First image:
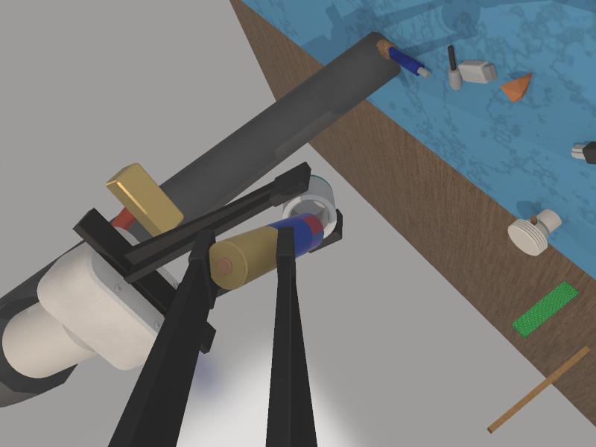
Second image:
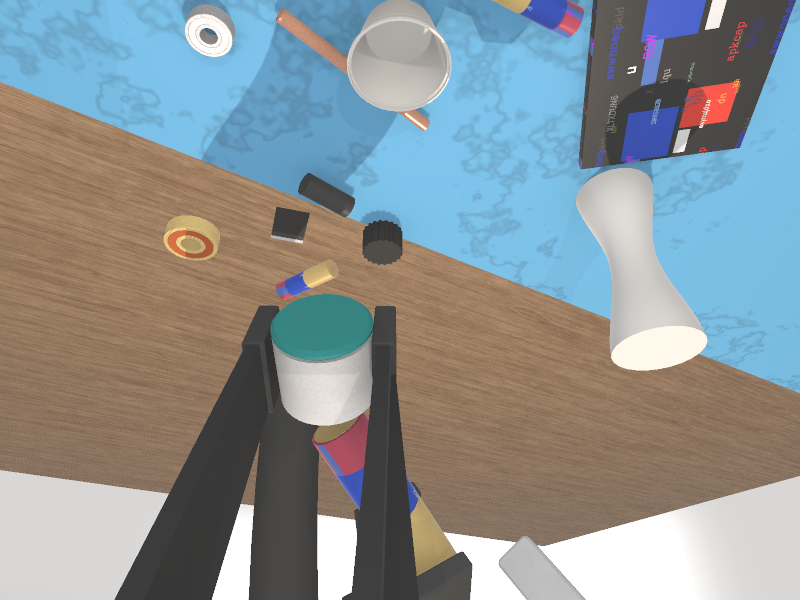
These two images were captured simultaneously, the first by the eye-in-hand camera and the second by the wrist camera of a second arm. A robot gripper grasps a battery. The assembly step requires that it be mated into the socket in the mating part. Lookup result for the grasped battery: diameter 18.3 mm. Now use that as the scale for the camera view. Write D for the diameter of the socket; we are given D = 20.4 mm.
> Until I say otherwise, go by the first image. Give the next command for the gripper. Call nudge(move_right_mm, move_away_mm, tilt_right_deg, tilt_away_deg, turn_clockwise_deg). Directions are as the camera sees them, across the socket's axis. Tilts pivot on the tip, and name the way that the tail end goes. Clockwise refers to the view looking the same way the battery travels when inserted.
nudge(1.5, 1.0, 27, 20, 0)

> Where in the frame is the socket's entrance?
[309, 219]

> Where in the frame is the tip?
[307, 230]

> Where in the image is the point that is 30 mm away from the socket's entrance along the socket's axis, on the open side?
[311, 251]

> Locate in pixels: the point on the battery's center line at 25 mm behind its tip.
[281, 242]

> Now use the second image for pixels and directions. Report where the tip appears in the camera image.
[336, 423]

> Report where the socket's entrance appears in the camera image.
[328, 390]

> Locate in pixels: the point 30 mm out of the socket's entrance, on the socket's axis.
[335, 458]

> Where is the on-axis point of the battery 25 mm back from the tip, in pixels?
[377, 484]

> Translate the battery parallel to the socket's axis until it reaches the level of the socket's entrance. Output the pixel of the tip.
[333, 392]

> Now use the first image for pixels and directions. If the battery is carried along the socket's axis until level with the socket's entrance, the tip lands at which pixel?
[306, 217]

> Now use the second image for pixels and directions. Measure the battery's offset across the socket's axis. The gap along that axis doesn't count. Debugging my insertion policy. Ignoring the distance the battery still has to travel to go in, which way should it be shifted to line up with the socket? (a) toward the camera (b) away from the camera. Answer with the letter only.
b

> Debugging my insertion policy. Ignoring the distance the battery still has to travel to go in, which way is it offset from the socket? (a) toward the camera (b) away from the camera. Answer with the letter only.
a
